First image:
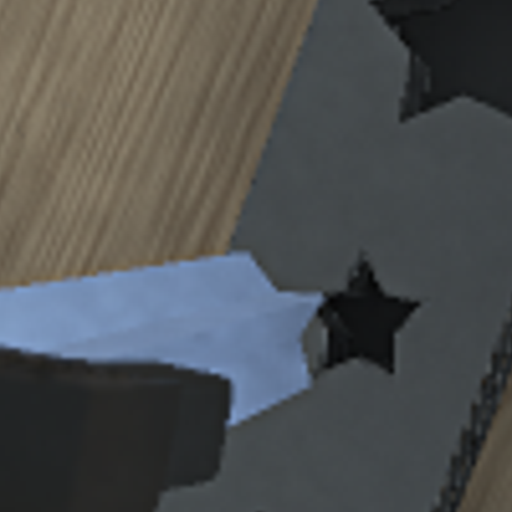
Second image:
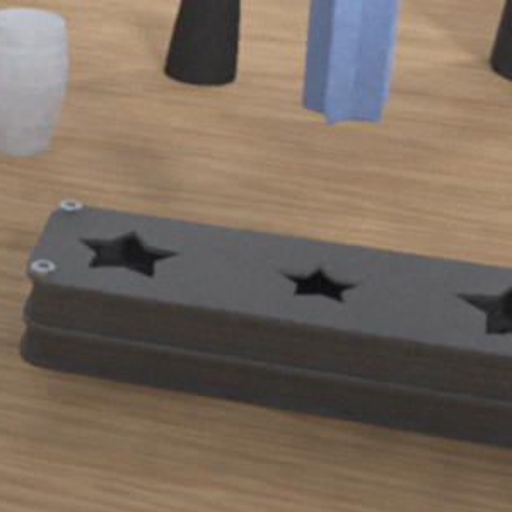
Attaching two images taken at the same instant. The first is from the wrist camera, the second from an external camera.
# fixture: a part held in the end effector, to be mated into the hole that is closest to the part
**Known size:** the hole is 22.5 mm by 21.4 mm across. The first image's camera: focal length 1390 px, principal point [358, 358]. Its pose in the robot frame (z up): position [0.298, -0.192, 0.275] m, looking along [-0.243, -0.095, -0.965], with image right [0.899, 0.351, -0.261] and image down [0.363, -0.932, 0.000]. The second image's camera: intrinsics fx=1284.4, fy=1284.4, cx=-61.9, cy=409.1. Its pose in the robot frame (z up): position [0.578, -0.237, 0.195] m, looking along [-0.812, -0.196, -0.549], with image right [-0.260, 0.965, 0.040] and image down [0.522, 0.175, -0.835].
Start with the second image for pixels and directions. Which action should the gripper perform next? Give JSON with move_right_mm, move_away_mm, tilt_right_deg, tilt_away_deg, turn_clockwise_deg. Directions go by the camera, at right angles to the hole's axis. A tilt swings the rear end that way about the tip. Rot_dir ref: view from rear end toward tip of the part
{"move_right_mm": 3.1, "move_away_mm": -0.9, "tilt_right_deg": 7, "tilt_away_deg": 3, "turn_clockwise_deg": 10}
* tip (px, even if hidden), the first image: [260, 328]
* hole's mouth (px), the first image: [360, 321]
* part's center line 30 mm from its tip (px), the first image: [183, 353]
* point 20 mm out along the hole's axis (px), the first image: [329, 318]
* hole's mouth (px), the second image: [319, 282]
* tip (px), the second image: [346, 111]
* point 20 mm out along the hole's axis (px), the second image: [334, 218]
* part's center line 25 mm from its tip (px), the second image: [355, 17]
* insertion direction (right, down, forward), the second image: [-0.04, 0.83, 0.55]
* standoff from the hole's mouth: 50 mm
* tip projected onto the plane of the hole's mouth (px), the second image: [309, 279]
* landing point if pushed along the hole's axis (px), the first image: [349, 334]
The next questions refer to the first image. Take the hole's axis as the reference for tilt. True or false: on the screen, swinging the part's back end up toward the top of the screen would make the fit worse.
False
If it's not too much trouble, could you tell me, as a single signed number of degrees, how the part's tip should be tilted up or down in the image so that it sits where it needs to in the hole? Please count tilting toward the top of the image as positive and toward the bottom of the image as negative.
-7°
